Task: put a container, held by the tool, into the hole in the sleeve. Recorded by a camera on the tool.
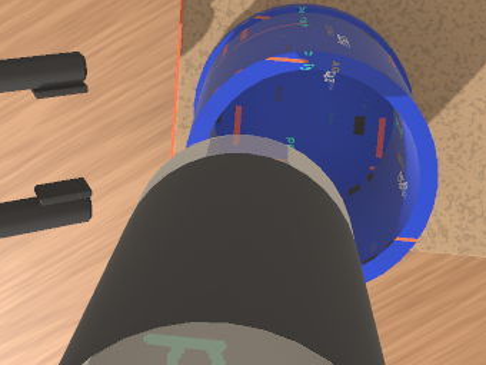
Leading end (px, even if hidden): [241, 242]
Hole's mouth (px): [309, 175]
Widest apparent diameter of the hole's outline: 218 px
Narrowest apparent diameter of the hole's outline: 206 px
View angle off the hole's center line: 23.8°
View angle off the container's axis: 22.4°
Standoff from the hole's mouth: 0.0340 m
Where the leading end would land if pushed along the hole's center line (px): [245, 183]

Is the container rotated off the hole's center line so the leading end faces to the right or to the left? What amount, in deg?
Right, 0.2°

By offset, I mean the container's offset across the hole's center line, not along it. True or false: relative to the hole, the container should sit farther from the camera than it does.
False

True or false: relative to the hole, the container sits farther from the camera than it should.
True

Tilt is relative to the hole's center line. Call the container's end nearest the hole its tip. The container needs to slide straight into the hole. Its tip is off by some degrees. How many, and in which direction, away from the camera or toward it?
5.7 degrees, away from the camera.

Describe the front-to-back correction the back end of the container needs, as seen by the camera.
Leaning away from the camera

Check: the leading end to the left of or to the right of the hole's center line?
Left

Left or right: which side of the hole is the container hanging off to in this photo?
left
